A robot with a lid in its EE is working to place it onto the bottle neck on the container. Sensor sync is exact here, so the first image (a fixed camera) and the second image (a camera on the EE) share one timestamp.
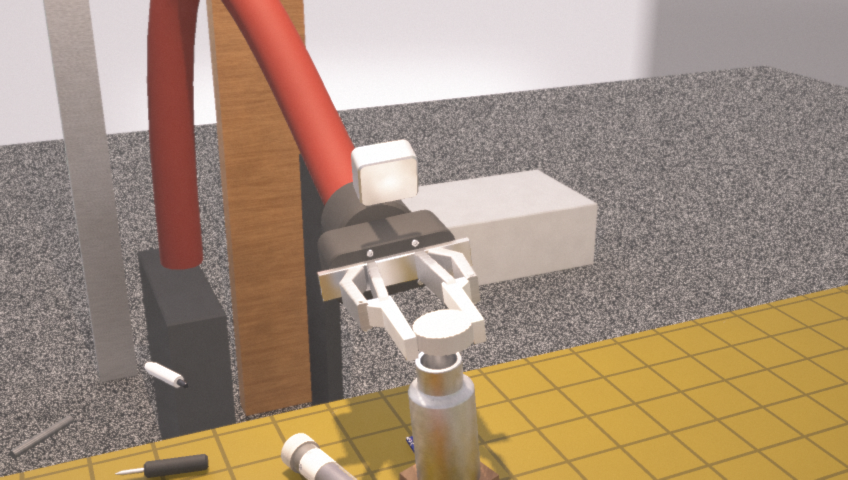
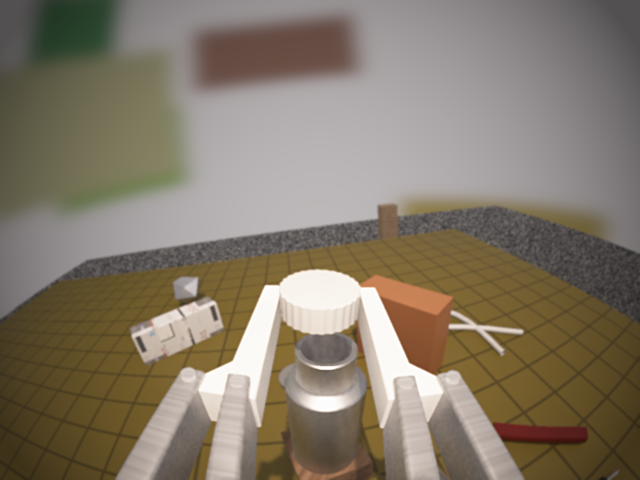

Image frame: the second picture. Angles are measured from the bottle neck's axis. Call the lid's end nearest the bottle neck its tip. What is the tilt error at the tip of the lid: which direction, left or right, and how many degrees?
Left, 2°

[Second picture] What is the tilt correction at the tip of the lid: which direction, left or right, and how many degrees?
Right, 2°

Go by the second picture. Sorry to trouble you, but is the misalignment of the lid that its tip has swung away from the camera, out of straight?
Yes

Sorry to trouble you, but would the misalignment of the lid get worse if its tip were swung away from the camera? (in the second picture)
Yes

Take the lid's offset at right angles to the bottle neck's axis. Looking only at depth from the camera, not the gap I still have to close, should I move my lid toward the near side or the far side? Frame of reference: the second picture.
Toward the near side.

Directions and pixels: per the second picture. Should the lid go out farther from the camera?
No

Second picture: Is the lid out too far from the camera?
Yes

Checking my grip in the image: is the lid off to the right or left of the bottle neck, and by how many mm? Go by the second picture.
Left, 3.4 mm
